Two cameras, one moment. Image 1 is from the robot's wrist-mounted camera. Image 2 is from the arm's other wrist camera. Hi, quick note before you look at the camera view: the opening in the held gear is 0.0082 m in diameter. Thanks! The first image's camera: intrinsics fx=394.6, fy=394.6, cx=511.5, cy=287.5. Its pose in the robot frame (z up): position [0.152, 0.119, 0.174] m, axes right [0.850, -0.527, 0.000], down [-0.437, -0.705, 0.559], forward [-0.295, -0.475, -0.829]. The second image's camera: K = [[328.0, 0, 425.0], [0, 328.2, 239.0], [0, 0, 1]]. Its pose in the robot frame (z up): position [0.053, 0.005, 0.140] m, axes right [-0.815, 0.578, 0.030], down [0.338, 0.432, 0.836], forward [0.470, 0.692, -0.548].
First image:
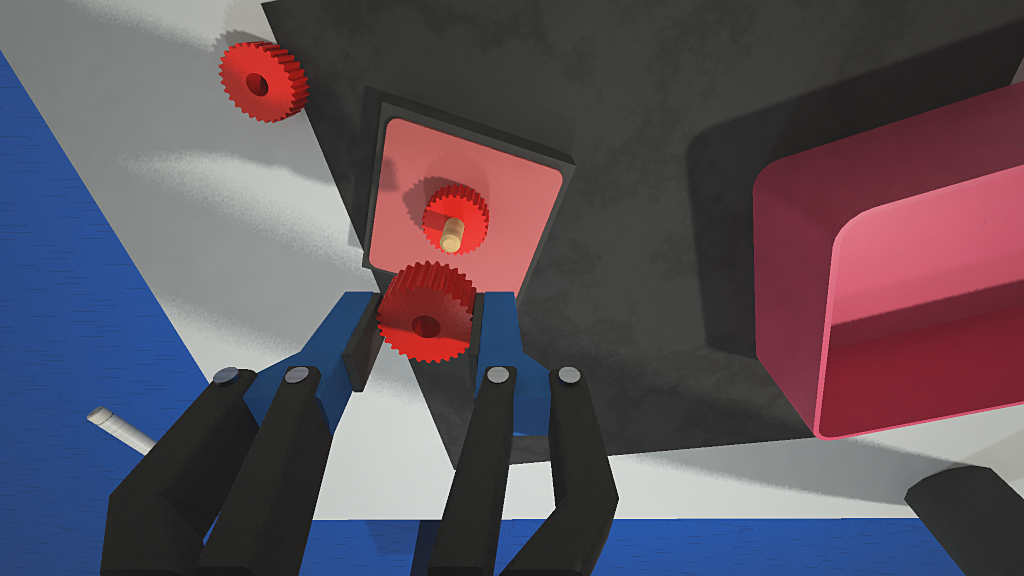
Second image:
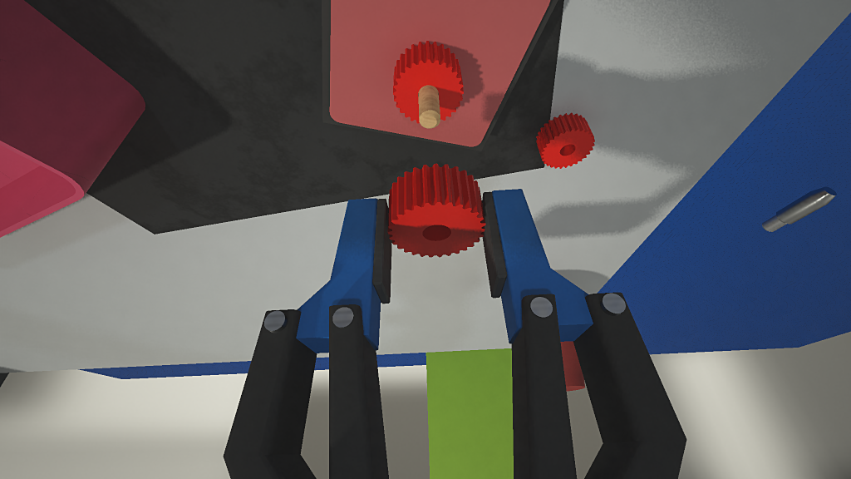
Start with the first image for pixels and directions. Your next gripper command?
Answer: It's lined up and straight, so push it straight on.
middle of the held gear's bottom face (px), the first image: (434, 299)
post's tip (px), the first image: (449, 245)
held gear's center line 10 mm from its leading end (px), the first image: (428, 319)
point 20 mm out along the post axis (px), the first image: (441, 272)
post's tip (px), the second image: (430, 122)
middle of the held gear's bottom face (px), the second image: (434, 197)
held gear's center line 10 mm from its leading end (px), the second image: (436, 223)
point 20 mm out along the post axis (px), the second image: (432, 160)
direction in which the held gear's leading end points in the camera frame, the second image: [-0.04, -0.84, 0.54]
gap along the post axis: 35.8 mm
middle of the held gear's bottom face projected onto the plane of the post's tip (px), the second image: (430, 122)
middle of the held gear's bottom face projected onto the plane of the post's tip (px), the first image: (449, 245)
